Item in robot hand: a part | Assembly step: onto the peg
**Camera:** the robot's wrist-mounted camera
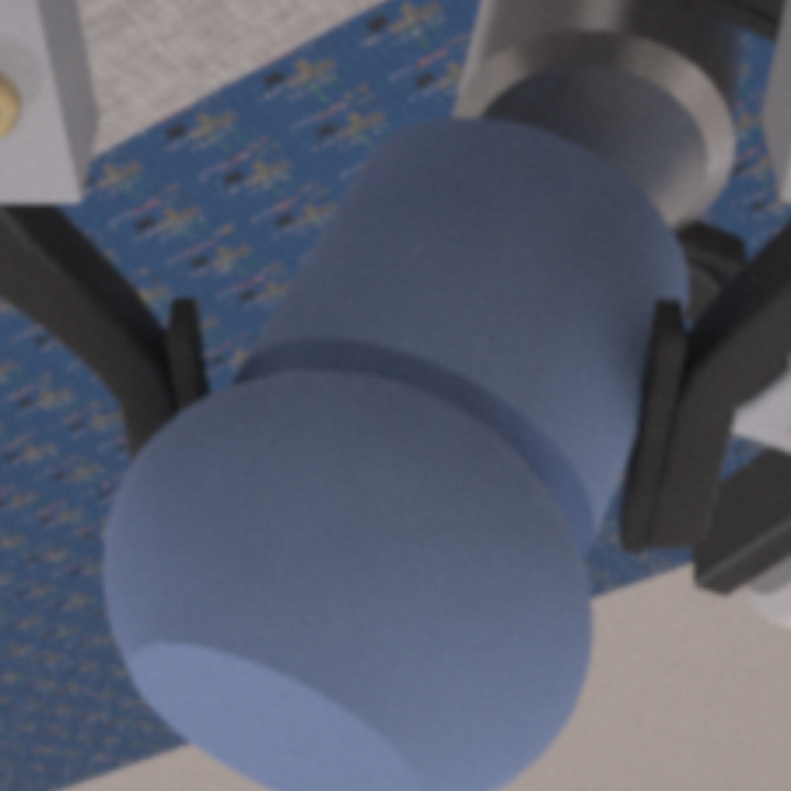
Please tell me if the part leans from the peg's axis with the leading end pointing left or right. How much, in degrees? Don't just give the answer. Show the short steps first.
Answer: Leading end at (515, 252)
30 mm back along its center line: (374, 535)
If it were straight, that would be at (456, 541)
The difference has a component of 83.4 px left
At about 13.76 px/mm, that's 83.4 / 13.76 = 6.1 mm
Its rear end leans asin(6.1 / 30) = 12° that way, so its leading end points right
Answer: Right, 12°
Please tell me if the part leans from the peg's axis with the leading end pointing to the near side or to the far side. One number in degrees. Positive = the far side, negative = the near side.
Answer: -5
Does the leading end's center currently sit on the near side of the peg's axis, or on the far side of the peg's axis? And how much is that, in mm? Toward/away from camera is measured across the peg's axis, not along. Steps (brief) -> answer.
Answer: Leading end at (515, 252), peg at (586, 162)
Gap along the axis ≈ 8.1 mm
Pushed straight on, it lands at (527, 188)
Its miss has a component of 35.3 px to the far side
Scale that way ≈ 8.84 px/mm
Offset = 35.3 / 8.84 = 4.0 mm
Answer: Far side, 4.0 mm
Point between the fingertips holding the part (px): (421, 532)
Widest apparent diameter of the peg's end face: 238 px
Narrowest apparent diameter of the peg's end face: 181 px
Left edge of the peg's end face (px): (470, 143)
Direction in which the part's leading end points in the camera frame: [0.42, -0.75, 0.51]
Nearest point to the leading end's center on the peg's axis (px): (575, 227)
